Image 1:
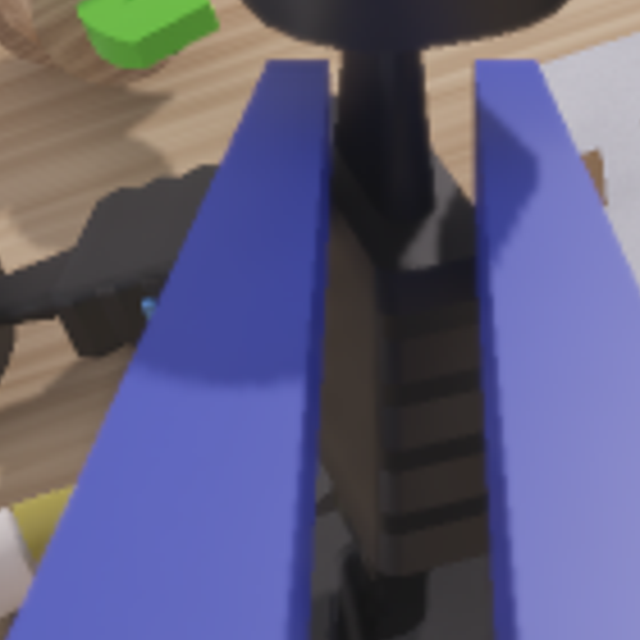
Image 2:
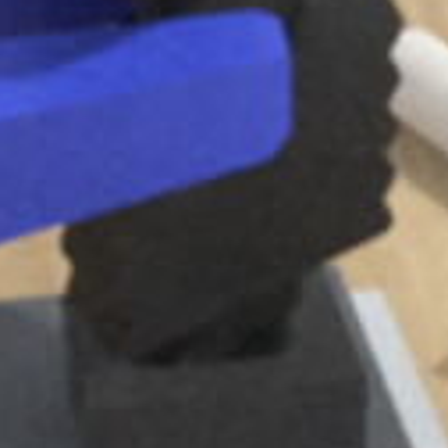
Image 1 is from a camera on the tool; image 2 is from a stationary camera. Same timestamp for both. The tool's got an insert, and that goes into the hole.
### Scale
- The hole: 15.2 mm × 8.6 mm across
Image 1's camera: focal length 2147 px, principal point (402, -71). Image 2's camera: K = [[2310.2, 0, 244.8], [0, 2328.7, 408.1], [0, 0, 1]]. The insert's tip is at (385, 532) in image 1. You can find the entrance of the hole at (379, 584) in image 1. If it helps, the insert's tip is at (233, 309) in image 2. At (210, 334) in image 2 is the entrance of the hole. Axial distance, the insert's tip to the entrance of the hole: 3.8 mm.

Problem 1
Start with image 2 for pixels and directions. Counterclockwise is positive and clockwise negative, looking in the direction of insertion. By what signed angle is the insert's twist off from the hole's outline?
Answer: +20.0°
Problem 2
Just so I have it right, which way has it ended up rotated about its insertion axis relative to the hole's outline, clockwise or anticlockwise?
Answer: Anticlockwise
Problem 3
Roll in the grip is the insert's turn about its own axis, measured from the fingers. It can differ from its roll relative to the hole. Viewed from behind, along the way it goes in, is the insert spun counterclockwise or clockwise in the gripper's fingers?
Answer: counterclockwise
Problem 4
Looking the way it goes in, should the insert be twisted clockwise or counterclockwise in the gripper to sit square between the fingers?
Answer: It should be twisted clockwise in the gripper.
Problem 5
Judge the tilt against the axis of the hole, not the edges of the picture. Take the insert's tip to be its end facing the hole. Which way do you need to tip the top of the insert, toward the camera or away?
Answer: away
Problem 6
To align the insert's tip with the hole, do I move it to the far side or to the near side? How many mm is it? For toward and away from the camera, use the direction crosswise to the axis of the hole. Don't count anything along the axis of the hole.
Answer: 1.6 mm to the far side
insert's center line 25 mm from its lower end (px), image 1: (384, 306)
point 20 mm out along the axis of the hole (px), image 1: (299, 408)
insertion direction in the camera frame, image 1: [0.35, 0.88, 0.33]
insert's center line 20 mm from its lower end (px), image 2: (227, 176)
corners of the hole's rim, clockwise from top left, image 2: (126, 318), (277, 302), (295, 350), (139, 367)
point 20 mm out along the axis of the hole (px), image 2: (206, 152)
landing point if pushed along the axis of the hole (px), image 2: (233, 342)
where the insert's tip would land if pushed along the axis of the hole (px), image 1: (399, 564)
